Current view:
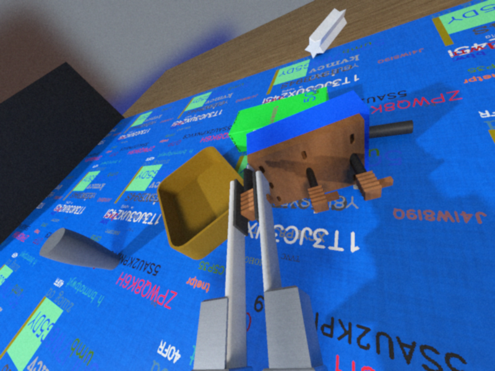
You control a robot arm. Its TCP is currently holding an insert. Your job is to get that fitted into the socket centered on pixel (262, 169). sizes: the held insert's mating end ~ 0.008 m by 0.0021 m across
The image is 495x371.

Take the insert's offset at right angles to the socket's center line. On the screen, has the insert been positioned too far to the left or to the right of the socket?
It has been positioned too far to the left.

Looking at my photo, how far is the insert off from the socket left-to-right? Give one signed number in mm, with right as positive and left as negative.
-8.5 mm

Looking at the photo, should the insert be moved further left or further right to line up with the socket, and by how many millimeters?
Further right, 8.5 mm

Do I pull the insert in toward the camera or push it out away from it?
Push it out away from the camera, 9.2 mm.
